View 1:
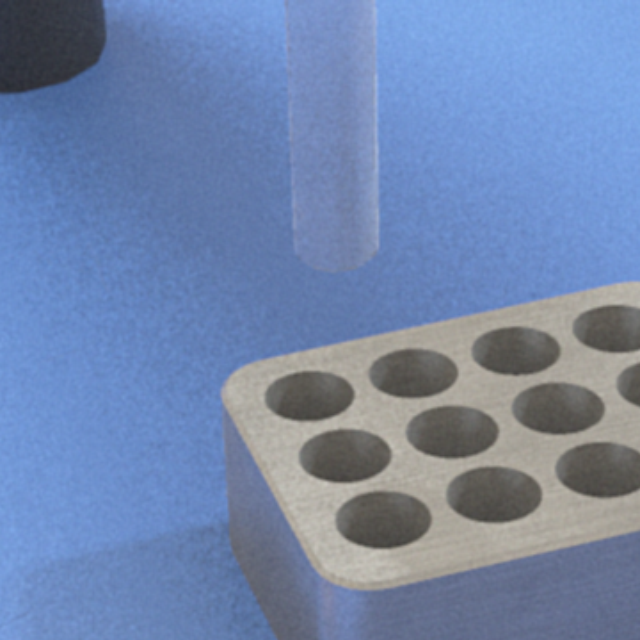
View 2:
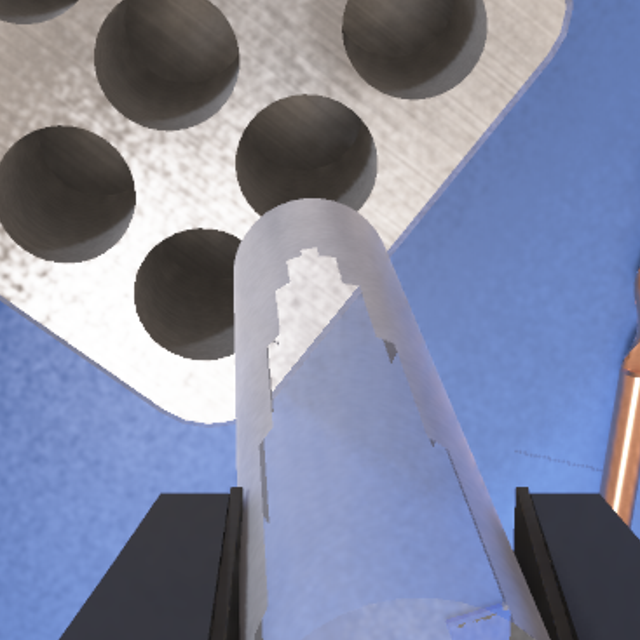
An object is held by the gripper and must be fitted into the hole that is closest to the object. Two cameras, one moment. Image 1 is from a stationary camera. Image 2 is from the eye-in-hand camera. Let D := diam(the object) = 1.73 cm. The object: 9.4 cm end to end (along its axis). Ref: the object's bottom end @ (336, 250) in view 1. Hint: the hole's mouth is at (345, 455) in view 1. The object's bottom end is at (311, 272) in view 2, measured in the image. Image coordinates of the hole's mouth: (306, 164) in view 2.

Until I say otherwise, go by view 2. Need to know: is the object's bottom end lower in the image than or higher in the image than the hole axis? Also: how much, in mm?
0.9 mm lower
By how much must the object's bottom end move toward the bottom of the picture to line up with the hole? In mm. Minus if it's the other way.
-0.9
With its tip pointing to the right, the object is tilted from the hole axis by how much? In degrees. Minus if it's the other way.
-2
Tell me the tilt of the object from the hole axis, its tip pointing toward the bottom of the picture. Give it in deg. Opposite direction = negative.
1
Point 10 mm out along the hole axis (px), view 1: (344, 417)
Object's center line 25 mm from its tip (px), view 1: (333, 144)
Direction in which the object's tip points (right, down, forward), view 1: [0.09, 0.74, 0.67]
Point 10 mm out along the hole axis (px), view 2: (307, 180)
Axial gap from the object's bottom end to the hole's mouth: 51.3 mm
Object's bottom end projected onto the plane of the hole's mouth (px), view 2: (305, 171)
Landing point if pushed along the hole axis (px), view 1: (341, 453)
